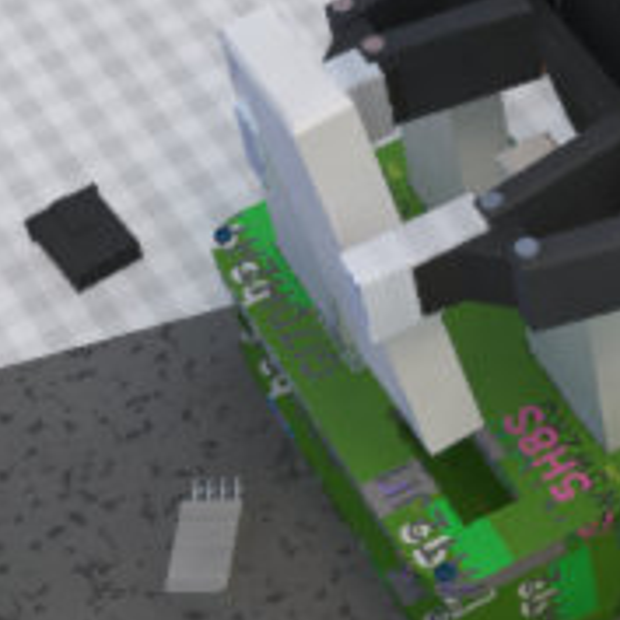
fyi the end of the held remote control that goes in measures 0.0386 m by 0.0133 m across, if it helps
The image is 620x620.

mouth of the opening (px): [452, 452]
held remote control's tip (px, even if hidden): [421, 391]
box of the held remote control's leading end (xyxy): [367, 332, 477, 452]
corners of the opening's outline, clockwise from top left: [387, 409], [440, 383], [519, 496], [464, 524]
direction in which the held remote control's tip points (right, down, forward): [0.20, 0.63, 0.75]
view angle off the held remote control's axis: 43.0 deg
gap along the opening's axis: 25.5 mm
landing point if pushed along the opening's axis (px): [437, 459]

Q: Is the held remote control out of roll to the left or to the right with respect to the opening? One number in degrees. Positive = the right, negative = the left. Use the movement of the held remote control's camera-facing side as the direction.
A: 0.0

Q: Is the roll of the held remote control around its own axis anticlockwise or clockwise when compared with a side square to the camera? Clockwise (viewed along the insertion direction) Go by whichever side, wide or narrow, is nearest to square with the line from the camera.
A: anticlockwise

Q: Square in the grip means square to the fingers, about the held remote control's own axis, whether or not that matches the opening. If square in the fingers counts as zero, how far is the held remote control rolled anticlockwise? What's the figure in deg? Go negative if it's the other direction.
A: 0.2

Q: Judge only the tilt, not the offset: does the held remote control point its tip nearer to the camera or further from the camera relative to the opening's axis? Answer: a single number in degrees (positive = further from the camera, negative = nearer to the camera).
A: -3.1

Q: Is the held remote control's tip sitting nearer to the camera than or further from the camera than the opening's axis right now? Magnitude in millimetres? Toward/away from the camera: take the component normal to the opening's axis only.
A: 1.0 mm nearer

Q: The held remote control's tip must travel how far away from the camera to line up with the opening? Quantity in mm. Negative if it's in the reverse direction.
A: 1.0

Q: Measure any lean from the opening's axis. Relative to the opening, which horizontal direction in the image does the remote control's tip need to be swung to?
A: Left

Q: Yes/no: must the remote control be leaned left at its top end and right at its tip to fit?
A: no

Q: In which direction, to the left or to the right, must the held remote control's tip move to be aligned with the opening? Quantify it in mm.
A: 3.6 mm right

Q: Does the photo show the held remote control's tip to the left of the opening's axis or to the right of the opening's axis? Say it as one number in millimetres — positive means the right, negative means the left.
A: -3.6
